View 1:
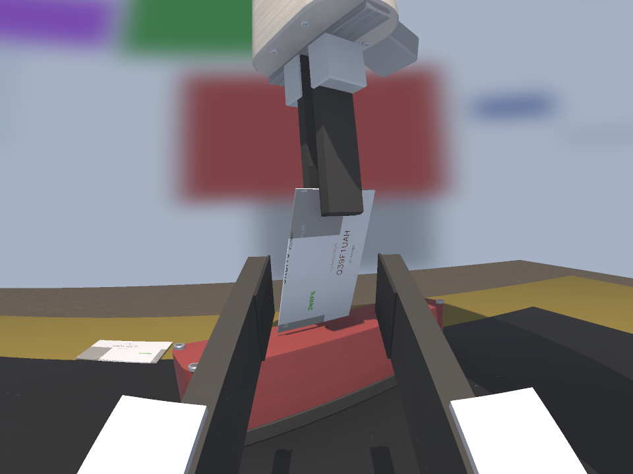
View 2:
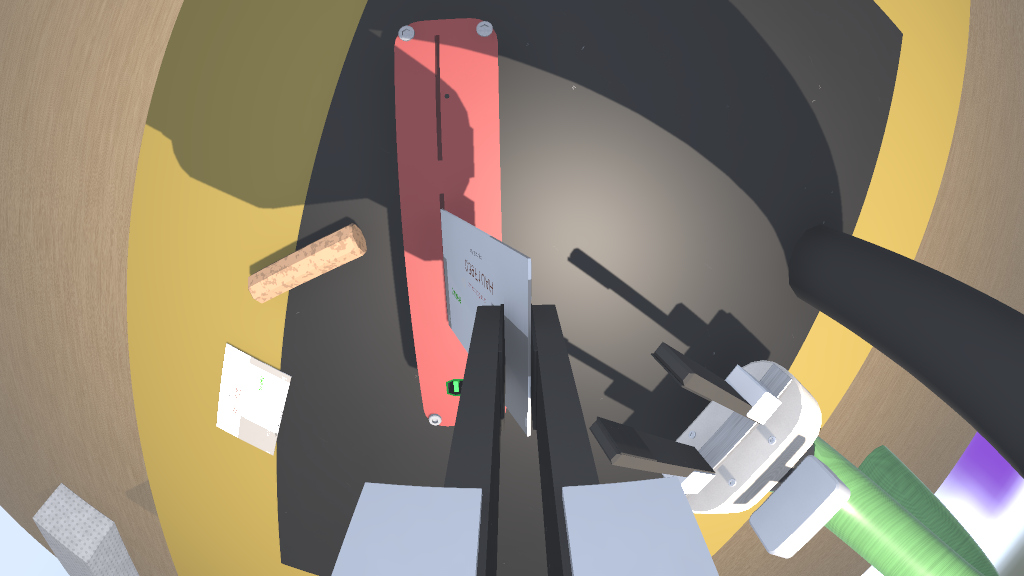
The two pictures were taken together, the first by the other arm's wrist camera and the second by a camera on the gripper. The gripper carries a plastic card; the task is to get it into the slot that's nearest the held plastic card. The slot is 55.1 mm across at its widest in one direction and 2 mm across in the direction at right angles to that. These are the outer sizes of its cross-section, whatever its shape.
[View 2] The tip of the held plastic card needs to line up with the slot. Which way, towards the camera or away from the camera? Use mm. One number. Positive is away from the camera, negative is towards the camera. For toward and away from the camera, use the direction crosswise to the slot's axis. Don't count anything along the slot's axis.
-5.4
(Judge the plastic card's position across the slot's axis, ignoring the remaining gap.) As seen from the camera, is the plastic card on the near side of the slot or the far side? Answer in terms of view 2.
far
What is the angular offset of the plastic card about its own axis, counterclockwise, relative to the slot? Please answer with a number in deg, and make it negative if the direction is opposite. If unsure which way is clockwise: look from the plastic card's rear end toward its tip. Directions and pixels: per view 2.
0.0
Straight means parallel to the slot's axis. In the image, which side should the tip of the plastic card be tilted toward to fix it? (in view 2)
Right
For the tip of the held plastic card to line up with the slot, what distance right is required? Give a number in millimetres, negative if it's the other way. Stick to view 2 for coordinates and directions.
-1.6
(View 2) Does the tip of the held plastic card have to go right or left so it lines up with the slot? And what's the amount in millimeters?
Left, 1.6 mm
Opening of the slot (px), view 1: (322, 325)
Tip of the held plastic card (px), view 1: (315, 323)
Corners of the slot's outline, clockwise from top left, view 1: (285, 334), (353, 317), (355, 317), (286, 335)
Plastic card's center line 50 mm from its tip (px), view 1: (328, 250)
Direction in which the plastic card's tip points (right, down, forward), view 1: [-0.15, 0.93, 0.33]
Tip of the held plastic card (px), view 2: (445, 269)
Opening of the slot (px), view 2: (445, 255)
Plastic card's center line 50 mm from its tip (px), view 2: (483, 309)
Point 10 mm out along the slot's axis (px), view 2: (443, 261)
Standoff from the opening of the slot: 2.5 mm
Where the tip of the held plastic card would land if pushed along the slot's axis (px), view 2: (445, 267)
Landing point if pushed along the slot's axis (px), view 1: (315, 327)
